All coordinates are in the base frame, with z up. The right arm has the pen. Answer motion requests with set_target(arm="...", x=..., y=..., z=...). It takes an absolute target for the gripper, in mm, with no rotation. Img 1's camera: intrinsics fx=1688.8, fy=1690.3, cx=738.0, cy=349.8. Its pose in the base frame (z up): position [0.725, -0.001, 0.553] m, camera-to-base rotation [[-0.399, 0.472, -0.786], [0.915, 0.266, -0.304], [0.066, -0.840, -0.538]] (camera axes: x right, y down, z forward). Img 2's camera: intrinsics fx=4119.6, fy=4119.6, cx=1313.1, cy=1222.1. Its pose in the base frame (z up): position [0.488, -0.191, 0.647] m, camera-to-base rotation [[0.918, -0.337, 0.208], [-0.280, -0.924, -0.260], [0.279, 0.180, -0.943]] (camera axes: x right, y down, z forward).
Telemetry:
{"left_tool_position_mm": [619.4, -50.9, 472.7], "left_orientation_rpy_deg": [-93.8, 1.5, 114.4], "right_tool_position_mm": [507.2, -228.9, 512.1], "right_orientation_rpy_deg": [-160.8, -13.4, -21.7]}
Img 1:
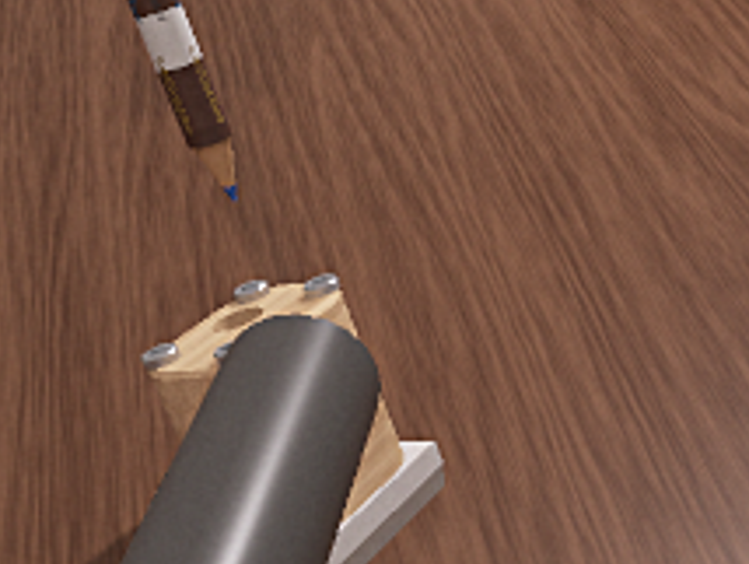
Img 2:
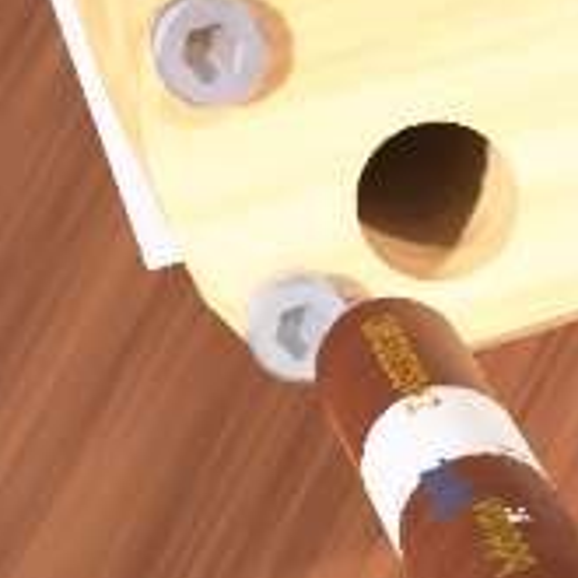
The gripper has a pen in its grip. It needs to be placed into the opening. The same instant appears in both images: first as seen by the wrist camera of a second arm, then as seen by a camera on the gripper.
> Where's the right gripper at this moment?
[507.2, -228.9, 512.1]
